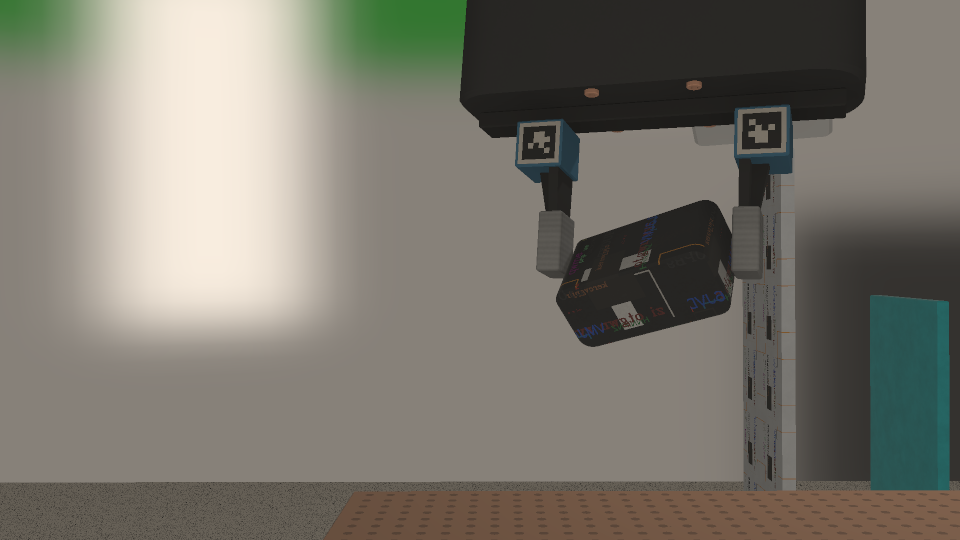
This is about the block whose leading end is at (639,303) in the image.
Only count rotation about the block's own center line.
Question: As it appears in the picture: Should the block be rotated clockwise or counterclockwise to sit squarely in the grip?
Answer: Clockwise
